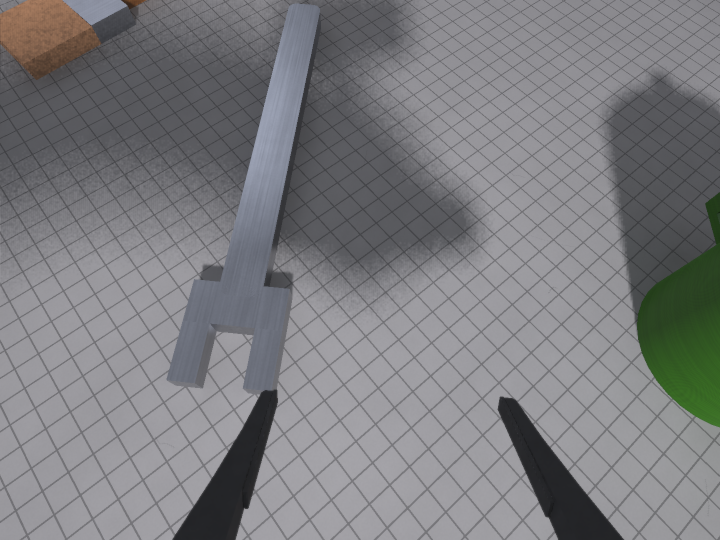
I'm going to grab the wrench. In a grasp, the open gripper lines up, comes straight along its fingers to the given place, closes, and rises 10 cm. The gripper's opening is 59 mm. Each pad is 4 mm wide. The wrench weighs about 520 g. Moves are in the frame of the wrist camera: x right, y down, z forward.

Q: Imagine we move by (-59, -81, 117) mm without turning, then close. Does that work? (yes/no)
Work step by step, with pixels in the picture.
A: Open fingertips: (204, 178) and (317, 182)
Their height above the table: 9 mm
Way in: clear.
The fingers overlap it by 6 mm from their tips.
Width at the pads: 20 mm
Once gripped, the pads press on it about 5° from head-on.
Weight: about 520 g
Center of mass: (269, 178)
The pads can hold that.
Answer: yes

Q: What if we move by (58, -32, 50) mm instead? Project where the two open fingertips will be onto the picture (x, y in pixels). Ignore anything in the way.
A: (455, 274) and (611, 280)

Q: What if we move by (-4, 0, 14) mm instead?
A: (273, 383) and (471, 389)

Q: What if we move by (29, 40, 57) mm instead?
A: (377, 458) and (527, 462)
